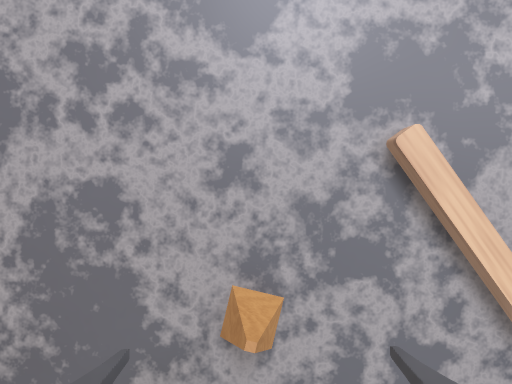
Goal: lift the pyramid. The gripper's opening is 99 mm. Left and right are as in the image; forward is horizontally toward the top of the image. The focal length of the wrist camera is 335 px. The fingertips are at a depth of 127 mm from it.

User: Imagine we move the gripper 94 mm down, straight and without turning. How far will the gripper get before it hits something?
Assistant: About 89 mm
